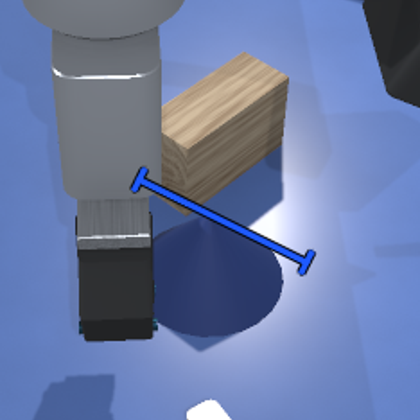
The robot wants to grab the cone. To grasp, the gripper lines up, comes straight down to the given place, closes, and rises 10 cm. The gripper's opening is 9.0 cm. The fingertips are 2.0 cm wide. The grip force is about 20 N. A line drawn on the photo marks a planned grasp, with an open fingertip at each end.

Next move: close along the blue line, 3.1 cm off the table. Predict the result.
It slips out of the fingers as they lift.
